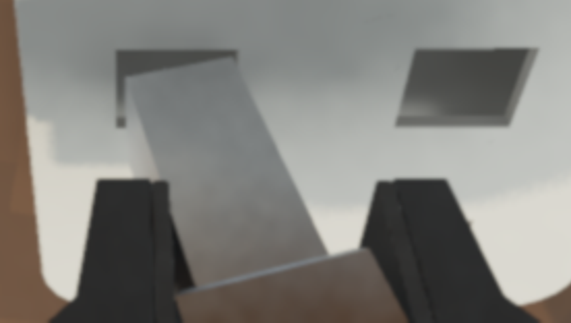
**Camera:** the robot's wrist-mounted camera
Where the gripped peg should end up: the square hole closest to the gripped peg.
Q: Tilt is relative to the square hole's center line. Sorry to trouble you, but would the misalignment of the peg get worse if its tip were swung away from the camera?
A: Yes

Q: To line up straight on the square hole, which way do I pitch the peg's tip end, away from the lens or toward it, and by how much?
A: Toward the lens, 3°

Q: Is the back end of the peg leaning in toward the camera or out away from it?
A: toward

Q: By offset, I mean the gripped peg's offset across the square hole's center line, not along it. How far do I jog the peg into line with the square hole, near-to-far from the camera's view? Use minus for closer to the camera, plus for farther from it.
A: +2 mm

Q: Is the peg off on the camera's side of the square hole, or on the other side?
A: the camera's side

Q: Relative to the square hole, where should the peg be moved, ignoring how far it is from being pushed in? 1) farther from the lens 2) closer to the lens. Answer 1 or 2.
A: 1

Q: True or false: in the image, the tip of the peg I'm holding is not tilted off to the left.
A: False
